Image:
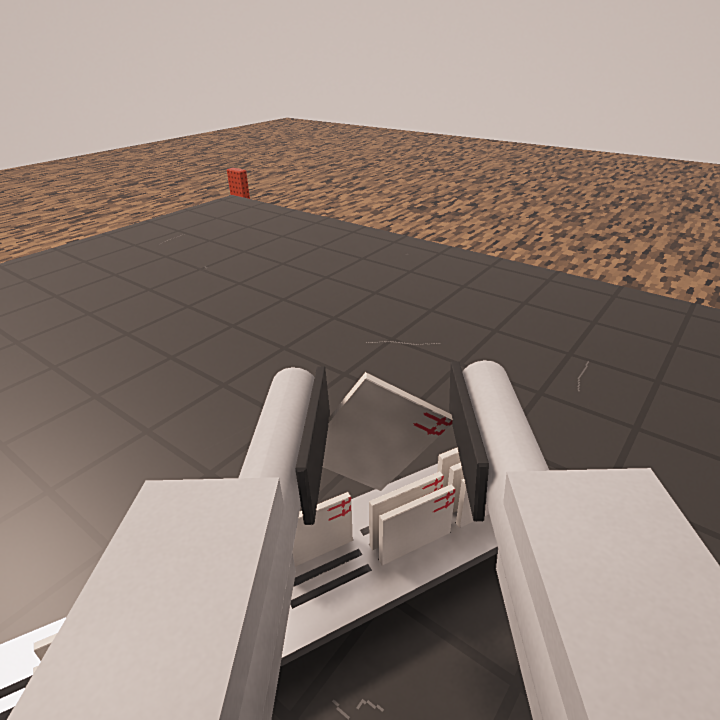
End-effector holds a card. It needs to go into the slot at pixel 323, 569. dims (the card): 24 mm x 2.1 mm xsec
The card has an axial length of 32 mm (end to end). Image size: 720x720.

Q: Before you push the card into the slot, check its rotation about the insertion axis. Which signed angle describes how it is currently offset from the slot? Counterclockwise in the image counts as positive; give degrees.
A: -29.0°

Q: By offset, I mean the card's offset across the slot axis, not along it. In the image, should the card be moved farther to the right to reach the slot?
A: No

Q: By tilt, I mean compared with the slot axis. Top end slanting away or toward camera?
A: toward

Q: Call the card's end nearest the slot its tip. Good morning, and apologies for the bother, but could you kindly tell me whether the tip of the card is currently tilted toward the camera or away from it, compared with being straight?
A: Away

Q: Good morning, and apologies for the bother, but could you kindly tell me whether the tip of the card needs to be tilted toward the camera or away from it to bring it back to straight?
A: Toward

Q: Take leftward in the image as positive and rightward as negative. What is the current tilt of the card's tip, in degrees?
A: 30.6°

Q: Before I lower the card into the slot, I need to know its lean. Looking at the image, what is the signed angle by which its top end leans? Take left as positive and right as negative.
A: -30.6°

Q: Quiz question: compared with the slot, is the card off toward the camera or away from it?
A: Away from it
